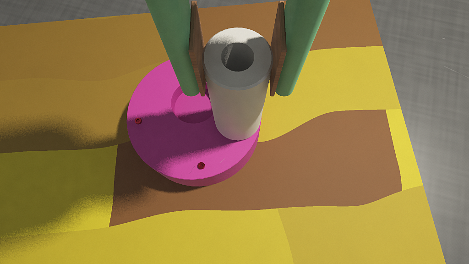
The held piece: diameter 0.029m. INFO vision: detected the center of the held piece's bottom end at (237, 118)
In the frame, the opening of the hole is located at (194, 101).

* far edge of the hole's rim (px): (190, 81)
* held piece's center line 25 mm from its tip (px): (237, 102)
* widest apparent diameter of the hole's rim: 47 px
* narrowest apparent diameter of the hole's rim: 42 px
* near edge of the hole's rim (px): (198, 122)
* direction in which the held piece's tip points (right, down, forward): [0.00, 0.30, 0.96]
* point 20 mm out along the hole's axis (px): (189, 87)
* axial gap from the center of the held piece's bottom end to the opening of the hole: 1.8 mm
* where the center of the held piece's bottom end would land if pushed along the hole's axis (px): (237, 119)
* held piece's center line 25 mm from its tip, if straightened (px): (236, 101)
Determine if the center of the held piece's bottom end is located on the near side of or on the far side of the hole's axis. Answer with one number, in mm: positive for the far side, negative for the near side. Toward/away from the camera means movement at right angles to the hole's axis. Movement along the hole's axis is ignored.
-19.0
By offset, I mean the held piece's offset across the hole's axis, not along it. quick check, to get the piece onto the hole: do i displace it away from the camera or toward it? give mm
away from the camera, 19.0 mm
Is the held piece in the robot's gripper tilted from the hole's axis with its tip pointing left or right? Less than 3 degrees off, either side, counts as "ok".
ok
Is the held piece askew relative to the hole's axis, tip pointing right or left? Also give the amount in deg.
0.9 degrees left
